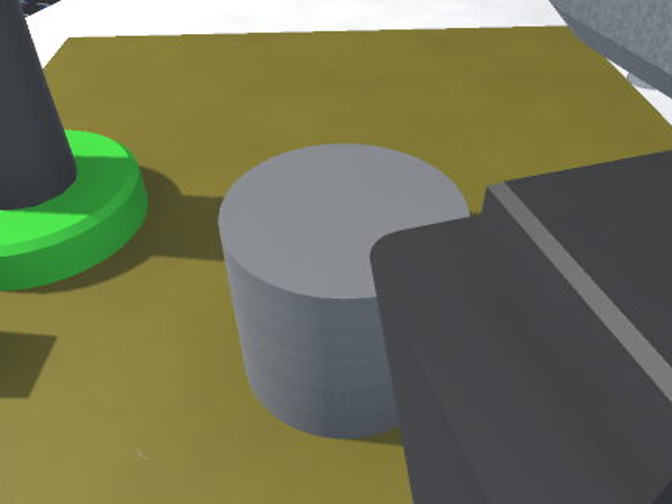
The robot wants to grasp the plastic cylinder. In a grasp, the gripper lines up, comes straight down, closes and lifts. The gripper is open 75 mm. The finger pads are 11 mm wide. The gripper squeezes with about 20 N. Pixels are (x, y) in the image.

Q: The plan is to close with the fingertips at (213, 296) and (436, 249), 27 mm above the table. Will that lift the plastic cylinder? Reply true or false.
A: true
